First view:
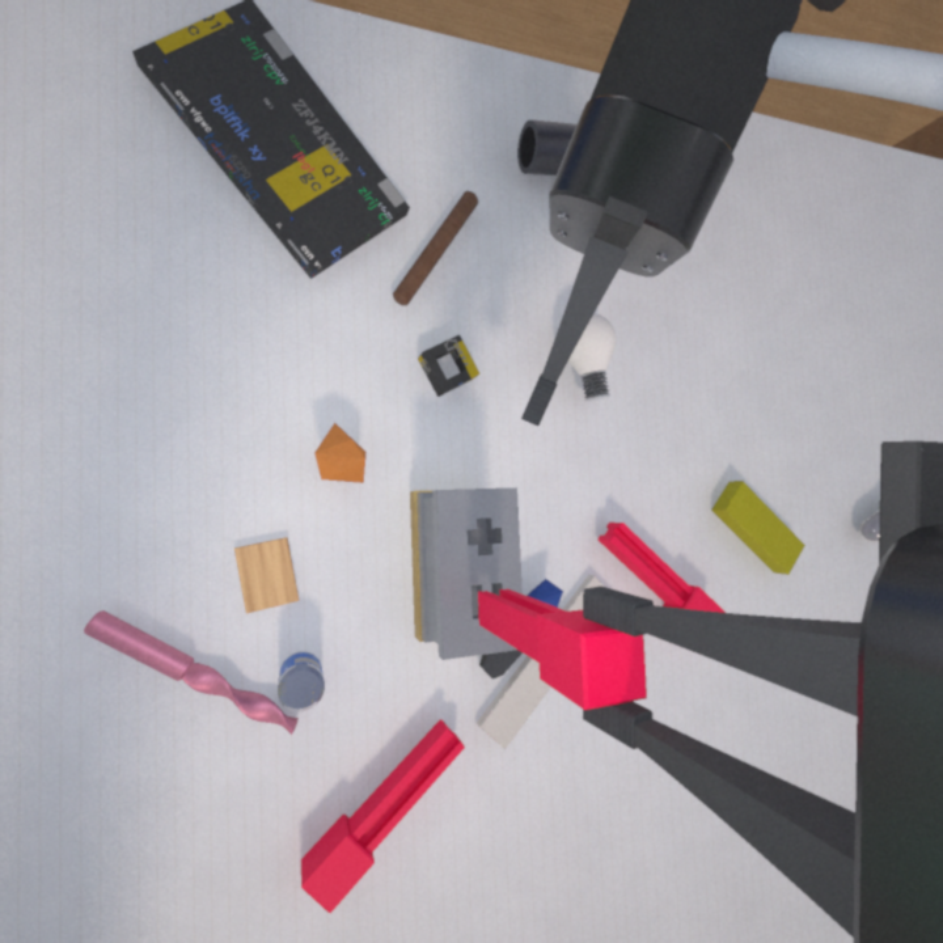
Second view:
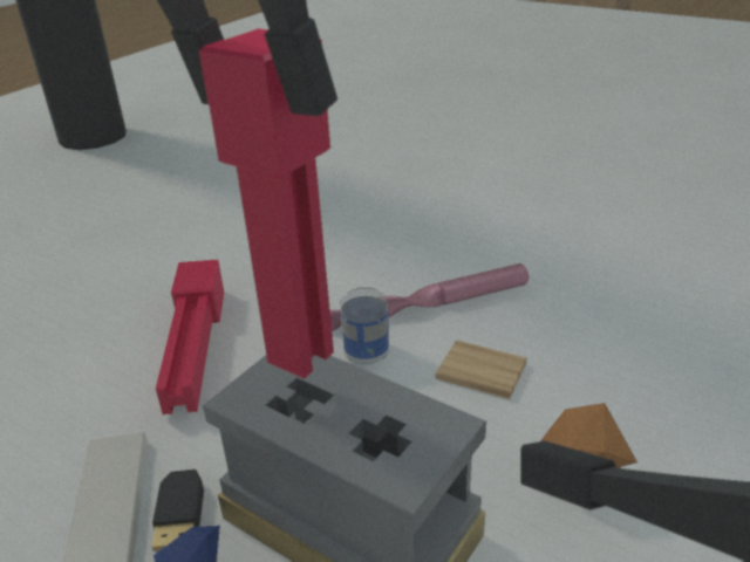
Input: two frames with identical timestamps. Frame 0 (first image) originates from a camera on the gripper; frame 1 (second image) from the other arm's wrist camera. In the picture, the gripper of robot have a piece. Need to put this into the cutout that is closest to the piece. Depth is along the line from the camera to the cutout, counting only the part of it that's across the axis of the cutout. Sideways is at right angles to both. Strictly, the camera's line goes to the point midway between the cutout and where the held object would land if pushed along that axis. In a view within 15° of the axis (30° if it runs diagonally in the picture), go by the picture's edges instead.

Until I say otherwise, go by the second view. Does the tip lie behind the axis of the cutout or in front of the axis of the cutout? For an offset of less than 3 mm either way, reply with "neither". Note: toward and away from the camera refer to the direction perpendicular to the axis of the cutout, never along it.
neither

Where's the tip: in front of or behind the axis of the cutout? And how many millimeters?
Behind, 2.0 mm

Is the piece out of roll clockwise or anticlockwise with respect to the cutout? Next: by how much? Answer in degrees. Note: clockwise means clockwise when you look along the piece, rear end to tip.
0 deg

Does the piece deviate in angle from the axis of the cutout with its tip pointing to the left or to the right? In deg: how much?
0 deg

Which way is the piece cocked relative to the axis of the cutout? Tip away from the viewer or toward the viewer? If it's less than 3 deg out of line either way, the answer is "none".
none
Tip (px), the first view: (493, 606)
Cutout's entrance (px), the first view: (487, 600)
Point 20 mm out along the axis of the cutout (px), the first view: (502, 607)
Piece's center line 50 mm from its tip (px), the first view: (539, 629)
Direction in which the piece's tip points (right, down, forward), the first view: [-0.32, 0.06, 0.95]
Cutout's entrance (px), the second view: (300, 399)
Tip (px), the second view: (301, 359)
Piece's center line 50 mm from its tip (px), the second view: (284, 224)
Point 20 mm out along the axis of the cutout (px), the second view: (294, 352)
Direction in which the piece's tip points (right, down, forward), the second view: [0.05, 0.84, 0.54]
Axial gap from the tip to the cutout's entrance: 15.4 mm
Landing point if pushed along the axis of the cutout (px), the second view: (305, 394)
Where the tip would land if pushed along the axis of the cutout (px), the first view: (482, 601)
